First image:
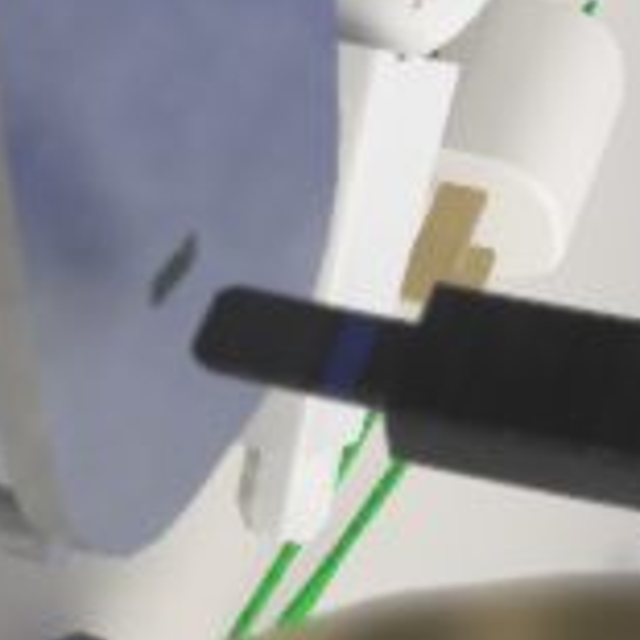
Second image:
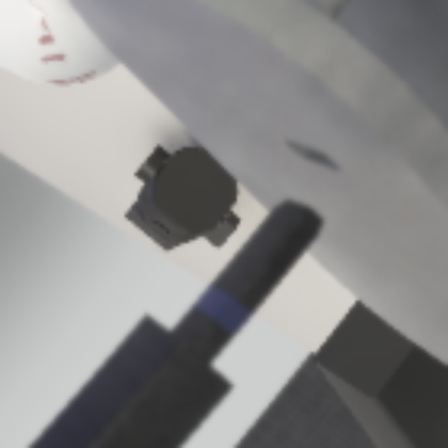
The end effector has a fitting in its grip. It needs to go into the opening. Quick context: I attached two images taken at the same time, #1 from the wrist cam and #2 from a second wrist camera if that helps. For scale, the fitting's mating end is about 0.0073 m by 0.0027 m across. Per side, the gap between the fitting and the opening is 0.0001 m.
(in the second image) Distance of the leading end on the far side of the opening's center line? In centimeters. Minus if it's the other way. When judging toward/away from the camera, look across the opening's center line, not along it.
-0.39
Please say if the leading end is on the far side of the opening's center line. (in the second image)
No
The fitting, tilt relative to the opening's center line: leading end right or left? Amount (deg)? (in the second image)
Right, 1 degree
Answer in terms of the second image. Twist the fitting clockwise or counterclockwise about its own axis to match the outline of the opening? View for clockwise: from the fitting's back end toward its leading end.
Clockwise
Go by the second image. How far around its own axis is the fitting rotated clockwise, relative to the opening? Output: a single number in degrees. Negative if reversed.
-13
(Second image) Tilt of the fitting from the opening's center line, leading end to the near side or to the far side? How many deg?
Near side, 2 degrees
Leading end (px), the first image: [207, 324]
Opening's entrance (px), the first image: [174, 270]
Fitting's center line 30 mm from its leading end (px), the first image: [608, 408]
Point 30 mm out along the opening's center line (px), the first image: [553, 363]
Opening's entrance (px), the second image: [312, 155]
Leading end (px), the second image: [305, 209]
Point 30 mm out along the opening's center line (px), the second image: [105, 413]
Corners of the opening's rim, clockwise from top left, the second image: [281, 137], [326, 154], [345, 173], [299, 156]
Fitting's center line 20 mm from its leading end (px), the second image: [158, 384]
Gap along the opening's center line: 0.51 cm
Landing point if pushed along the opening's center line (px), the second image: [340, 164]
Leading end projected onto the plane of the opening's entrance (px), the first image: [145, 307]
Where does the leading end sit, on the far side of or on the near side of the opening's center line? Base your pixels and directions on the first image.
Near side
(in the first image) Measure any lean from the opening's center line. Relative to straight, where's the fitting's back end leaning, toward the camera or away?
It's leaning away from the camera.
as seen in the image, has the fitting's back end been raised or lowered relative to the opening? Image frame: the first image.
it's been raised.
